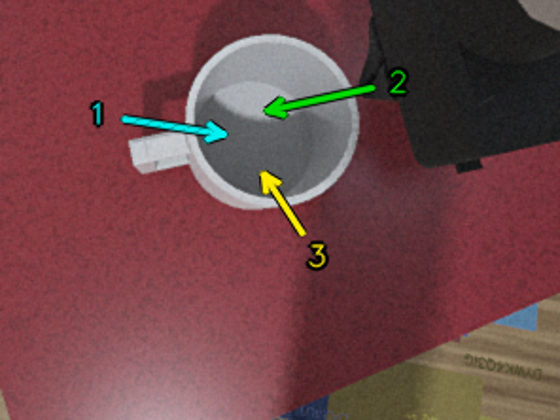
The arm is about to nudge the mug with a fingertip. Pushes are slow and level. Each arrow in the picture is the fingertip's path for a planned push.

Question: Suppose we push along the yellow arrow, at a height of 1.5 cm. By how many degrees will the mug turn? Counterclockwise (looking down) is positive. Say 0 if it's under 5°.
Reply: 0

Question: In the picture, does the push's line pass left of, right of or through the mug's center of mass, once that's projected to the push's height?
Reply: Through it

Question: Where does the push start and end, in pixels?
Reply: From (302, 233) to (263, 174)
